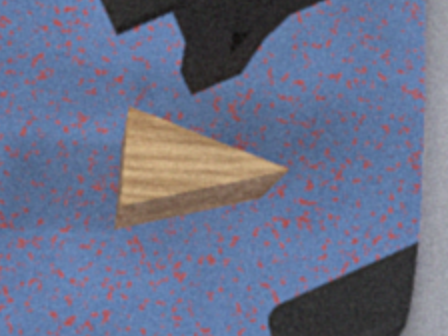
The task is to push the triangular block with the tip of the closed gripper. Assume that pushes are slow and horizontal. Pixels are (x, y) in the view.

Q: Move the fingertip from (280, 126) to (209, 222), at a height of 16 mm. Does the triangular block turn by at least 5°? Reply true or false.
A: true
